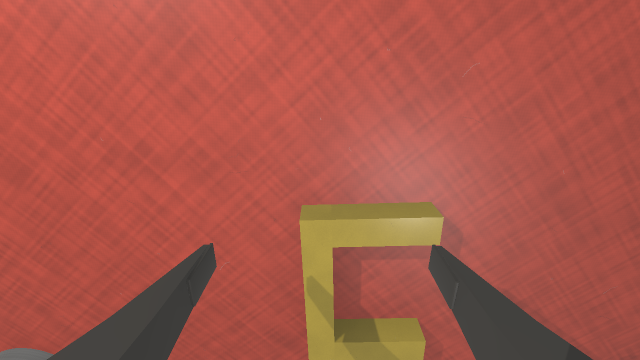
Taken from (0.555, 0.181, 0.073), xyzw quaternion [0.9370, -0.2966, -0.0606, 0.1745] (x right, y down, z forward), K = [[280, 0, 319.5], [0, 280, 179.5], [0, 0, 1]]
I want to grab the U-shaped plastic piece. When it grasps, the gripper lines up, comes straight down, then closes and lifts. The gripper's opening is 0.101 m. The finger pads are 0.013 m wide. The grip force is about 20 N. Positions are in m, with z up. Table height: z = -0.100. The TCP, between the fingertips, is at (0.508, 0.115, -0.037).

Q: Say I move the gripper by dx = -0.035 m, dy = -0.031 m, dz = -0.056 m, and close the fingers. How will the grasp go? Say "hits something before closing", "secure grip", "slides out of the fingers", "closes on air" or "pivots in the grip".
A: secure grip

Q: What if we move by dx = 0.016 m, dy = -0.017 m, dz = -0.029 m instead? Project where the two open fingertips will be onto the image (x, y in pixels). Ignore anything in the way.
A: (275, 231) and (451, 232)

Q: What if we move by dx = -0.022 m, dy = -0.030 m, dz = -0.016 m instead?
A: (233, 290) and (409, 292)

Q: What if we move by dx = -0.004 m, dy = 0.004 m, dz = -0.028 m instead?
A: (223, 222) and (402, 223)
